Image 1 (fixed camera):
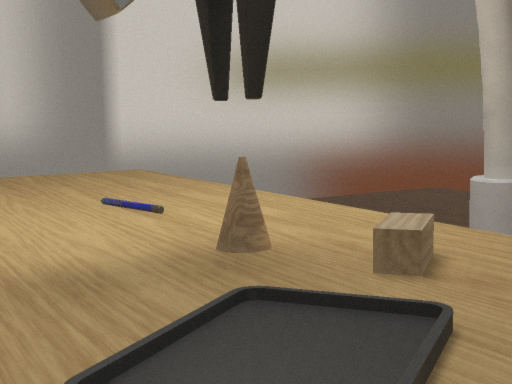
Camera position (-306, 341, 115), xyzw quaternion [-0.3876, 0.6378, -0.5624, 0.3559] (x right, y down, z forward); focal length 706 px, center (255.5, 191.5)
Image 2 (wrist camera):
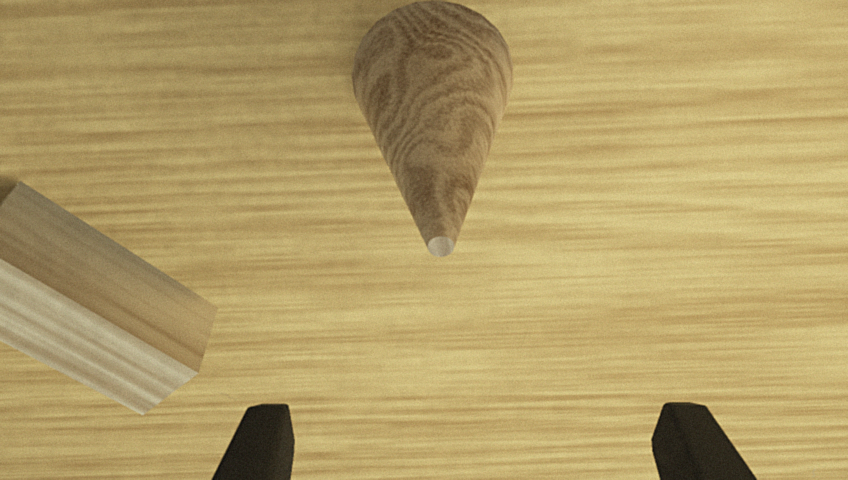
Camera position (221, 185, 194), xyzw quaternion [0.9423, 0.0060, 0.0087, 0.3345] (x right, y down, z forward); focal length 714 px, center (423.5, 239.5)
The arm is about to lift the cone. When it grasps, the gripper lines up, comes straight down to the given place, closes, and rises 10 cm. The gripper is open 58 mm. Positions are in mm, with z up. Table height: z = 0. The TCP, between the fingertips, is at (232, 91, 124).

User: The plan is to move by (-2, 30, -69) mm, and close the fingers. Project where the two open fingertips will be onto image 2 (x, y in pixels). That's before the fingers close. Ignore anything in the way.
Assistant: (309, 57) and (589, 58)

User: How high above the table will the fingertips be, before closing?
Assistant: 56 mm

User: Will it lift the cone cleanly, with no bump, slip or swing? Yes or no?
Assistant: No
